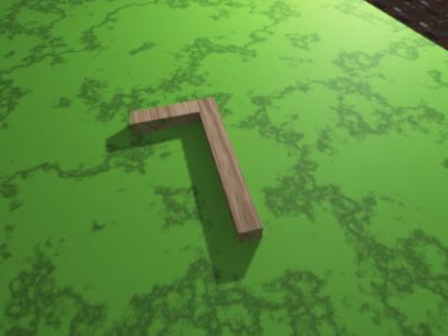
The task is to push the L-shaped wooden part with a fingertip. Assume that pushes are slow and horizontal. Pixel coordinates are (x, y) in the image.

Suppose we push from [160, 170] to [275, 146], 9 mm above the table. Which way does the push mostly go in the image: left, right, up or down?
right

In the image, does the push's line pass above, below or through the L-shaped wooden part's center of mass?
Below it

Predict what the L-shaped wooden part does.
It slides, and turns counterclockwise by about 30° (seen from above).
